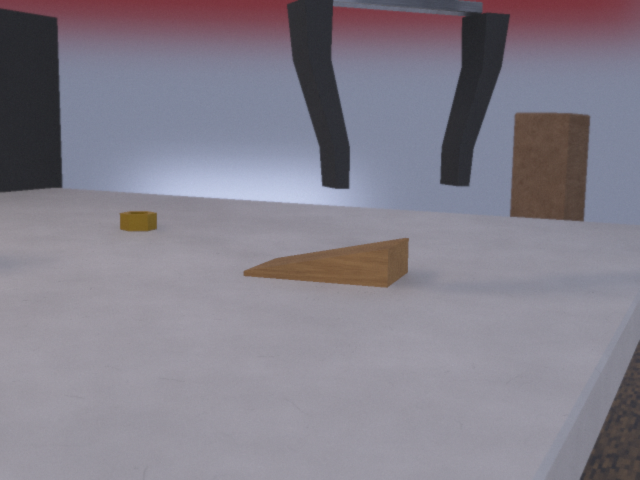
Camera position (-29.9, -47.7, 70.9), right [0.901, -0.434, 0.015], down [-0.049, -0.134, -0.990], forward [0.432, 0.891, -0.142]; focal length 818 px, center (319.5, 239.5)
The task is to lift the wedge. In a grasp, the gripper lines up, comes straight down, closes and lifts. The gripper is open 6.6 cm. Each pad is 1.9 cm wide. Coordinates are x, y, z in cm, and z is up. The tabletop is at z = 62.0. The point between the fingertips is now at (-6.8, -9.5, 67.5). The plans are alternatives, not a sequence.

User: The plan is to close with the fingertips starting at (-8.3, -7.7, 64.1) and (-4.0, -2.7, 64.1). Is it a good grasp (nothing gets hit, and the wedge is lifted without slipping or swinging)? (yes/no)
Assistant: no

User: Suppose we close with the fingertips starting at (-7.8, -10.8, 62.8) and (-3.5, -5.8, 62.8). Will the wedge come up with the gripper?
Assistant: Yes

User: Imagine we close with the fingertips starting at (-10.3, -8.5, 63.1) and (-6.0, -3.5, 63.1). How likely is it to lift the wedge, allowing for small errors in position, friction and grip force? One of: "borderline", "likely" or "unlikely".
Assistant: likely

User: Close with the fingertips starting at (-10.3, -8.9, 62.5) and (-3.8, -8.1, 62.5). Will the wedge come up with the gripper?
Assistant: No

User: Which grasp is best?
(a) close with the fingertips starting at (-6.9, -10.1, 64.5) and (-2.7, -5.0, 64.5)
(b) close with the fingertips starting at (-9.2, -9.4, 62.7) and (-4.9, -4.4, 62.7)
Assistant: (b)

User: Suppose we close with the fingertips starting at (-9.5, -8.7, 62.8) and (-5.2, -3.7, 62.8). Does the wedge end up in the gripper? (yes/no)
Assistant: yes

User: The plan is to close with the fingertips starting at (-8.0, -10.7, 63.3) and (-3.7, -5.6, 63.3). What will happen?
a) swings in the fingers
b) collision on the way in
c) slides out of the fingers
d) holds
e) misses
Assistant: d

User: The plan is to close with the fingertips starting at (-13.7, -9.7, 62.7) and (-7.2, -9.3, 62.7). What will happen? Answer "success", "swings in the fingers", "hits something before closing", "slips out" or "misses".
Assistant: hits something before closing

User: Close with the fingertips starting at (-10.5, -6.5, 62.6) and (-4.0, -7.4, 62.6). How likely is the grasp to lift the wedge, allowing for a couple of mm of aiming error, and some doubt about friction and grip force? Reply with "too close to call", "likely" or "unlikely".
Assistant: unlikely

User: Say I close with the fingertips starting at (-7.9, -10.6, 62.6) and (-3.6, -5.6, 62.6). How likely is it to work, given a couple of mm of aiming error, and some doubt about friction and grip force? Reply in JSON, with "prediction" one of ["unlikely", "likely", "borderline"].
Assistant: {"prediction": "likely"}
